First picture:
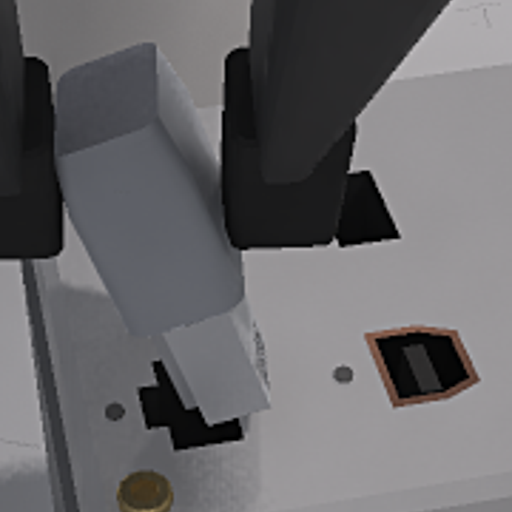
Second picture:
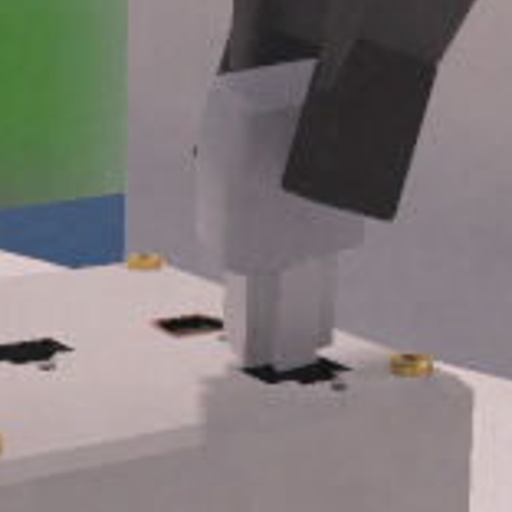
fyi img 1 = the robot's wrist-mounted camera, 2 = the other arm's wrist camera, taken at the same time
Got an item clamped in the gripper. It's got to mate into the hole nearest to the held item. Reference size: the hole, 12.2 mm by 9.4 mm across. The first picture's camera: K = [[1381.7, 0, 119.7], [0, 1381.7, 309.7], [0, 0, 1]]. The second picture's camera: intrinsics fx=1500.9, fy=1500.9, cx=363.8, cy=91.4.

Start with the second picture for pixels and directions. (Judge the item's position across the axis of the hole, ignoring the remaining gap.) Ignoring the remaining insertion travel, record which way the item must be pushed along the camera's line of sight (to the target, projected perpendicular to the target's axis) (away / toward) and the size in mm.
Toward, 3.6 mm
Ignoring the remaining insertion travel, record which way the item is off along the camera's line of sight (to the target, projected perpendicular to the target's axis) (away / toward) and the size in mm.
Away, 3.6 mm
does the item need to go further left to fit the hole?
no
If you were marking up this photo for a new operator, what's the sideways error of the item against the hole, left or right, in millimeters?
Left, 2.2 mm
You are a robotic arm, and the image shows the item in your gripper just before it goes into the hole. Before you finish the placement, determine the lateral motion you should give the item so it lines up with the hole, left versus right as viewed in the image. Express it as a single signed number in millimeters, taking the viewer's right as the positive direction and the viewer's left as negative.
+2.2 mm
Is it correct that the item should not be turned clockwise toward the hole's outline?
Yes
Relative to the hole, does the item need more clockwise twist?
No.
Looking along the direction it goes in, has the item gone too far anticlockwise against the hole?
No
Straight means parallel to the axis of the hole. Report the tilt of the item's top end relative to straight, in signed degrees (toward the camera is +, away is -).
+21.4°
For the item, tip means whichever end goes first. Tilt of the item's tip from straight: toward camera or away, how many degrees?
Away, 21.4°
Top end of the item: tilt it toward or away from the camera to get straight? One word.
away
